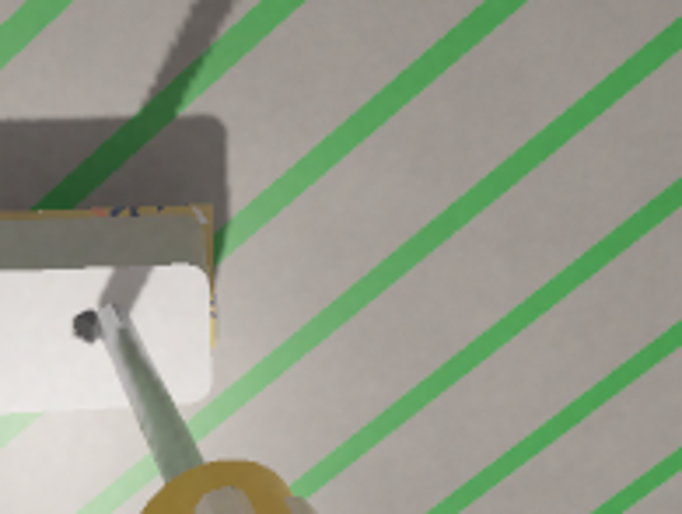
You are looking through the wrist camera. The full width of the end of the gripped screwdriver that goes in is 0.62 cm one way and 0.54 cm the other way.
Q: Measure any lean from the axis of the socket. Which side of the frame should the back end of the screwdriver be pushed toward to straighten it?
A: Left

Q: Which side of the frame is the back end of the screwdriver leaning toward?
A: Right

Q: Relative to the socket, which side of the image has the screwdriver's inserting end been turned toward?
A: Left

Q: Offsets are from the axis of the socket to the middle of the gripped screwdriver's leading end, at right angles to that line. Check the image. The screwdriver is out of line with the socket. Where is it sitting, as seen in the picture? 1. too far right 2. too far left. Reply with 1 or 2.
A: 1

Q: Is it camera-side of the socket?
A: Yes.

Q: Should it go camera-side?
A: No.
